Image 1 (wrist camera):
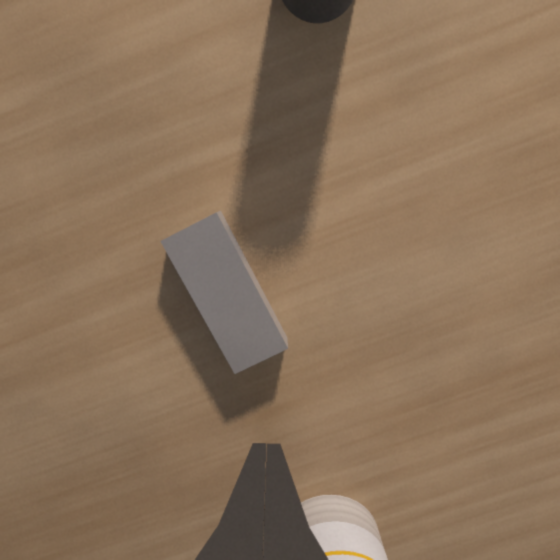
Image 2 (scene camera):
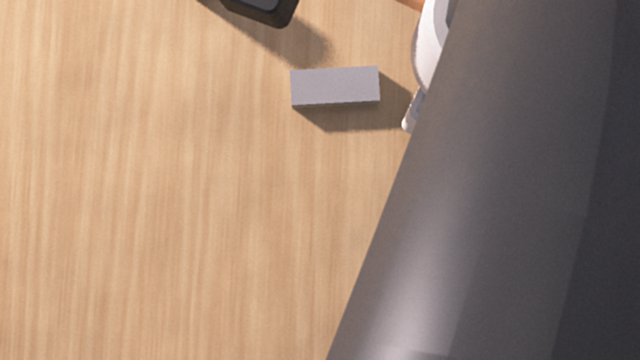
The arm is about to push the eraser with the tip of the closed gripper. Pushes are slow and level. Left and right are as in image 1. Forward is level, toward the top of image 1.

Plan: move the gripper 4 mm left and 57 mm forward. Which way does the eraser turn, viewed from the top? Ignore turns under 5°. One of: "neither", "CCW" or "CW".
CCW
